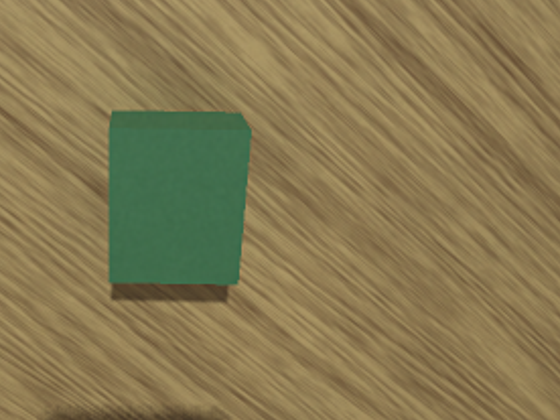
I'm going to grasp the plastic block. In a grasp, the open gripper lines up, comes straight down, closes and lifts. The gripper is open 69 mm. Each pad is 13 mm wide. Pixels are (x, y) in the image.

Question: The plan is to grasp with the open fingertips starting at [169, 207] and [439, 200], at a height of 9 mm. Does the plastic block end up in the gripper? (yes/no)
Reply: no
